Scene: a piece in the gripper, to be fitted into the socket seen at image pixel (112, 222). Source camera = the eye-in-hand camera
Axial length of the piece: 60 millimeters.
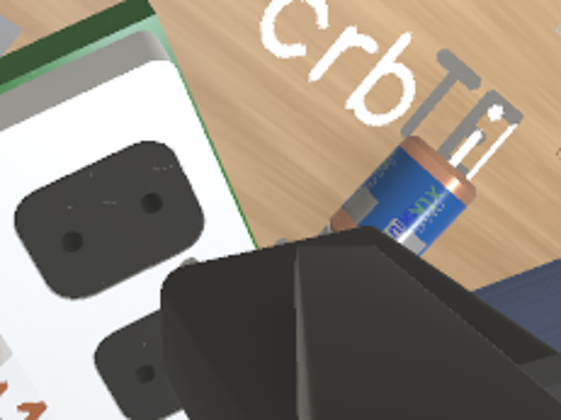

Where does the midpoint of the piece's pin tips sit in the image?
[235, 257]
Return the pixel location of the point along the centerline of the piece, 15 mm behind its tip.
[272, 296]
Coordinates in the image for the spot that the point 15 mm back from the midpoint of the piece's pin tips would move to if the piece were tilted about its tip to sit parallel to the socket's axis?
[261, 309]
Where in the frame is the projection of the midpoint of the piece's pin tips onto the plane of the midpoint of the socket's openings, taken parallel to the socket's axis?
[201, 188]
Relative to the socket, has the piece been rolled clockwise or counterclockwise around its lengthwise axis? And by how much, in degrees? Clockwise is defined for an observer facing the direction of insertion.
22° clockwise
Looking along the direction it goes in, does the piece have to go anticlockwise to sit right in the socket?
Yes
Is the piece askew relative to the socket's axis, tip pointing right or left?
left
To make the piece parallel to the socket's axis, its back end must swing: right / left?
left
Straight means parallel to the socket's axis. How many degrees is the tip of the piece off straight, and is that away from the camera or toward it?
6°, away from the camera
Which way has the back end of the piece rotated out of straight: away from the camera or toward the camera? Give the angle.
Toward the camera, 6°
